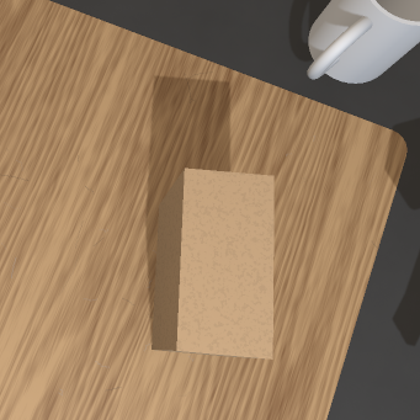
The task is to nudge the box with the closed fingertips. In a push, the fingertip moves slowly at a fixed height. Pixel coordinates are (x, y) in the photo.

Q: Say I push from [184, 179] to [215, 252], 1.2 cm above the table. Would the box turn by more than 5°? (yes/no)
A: yes
